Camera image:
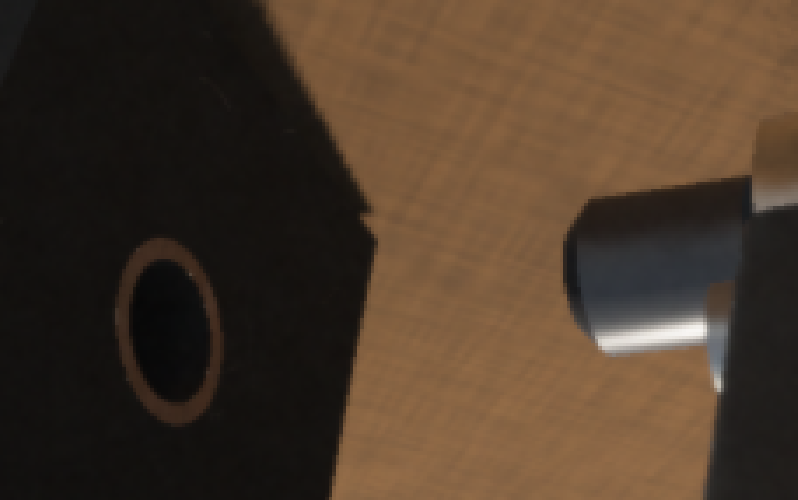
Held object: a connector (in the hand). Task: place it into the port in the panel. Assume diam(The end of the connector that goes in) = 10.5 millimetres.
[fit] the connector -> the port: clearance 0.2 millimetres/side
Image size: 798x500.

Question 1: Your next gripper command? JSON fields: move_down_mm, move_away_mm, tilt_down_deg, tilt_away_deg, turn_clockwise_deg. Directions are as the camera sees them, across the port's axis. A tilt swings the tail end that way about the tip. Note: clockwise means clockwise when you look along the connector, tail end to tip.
{"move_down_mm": 0.0, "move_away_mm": 0.0, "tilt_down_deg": 0, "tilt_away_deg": 0, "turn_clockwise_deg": 0}
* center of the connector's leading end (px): (582, 279)
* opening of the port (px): (171, 331)
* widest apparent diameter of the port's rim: 147 px
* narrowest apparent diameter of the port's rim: 81 px
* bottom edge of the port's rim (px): (181, 403)
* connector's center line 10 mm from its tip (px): (727, 260)
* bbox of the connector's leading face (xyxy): [562, 225, 601, 334]
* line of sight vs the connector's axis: 71 deg
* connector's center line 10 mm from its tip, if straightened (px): (727, 260)
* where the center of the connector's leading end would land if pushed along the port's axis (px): (171, 331)
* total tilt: 0 deg
